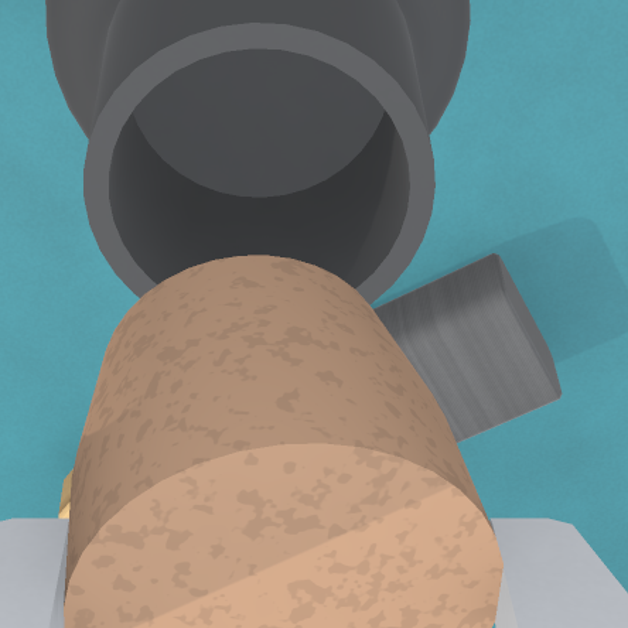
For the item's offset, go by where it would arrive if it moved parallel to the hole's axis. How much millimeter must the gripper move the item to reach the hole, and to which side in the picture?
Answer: 1 mm to the right

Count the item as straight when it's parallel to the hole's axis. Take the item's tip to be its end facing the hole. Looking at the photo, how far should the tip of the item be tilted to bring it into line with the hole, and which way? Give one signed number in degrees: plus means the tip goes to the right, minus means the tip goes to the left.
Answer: 6.2°

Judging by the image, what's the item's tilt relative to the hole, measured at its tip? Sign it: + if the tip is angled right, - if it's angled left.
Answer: -6.2°

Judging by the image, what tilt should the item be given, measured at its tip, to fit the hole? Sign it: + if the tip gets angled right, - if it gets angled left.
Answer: 6.2°

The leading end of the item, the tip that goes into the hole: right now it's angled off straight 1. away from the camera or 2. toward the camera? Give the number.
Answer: 2

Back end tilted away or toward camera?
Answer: away

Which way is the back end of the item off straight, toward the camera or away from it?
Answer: Away from the camera, by 4.1°.
